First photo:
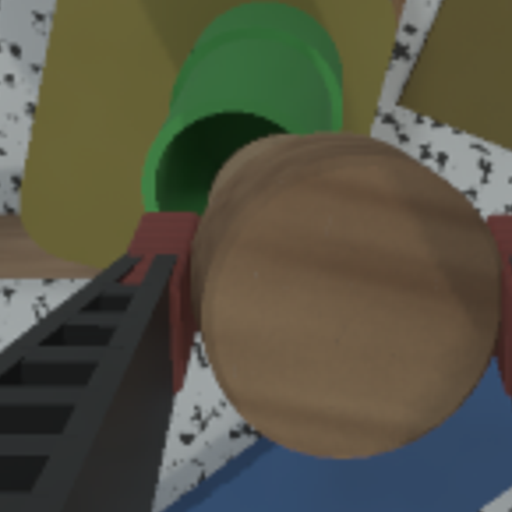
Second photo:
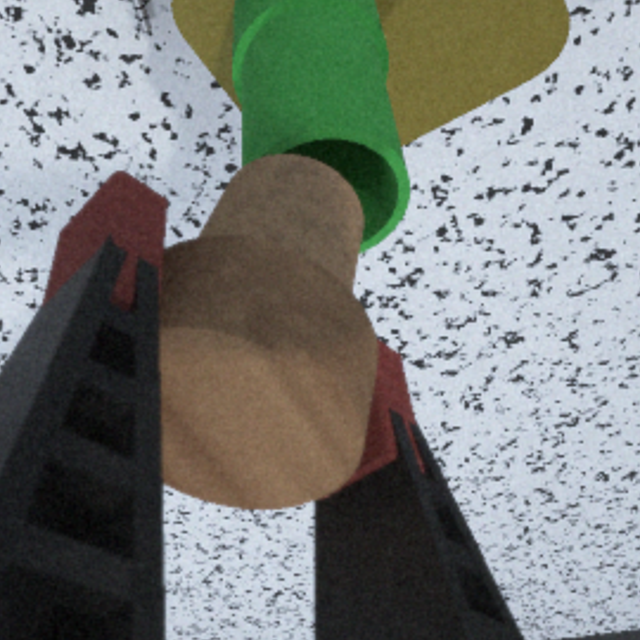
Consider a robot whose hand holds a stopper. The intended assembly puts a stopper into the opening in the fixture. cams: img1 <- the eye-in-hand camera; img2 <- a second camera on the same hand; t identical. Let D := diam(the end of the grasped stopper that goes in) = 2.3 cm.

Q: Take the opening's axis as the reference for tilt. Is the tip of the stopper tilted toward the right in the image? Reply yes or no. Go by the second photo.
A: yes

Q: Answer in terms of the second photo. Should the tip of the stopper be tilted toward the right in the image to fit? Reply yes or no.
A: no

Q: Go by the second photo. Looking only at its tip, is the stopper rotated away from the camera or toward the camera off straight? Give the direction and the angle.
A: Away from the camera, 6°

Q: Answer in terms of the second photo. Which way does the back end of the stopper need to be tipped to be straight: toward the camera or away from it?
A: The back end needs to be tipped away from the camera.

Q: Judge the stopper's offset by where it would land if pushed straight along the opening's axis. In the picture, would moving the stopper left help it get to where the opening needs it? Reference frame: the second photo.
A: No

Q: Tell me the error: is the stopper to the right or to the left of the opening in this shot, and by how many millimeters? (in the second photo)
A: To the left, 5.5 millimeters

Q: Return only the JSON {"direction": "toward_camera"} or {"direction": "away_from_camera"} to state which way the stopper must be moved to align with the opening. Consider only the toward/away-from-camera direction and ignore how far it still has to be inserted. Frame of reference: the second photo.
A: {"direction": "away_from_camera"}
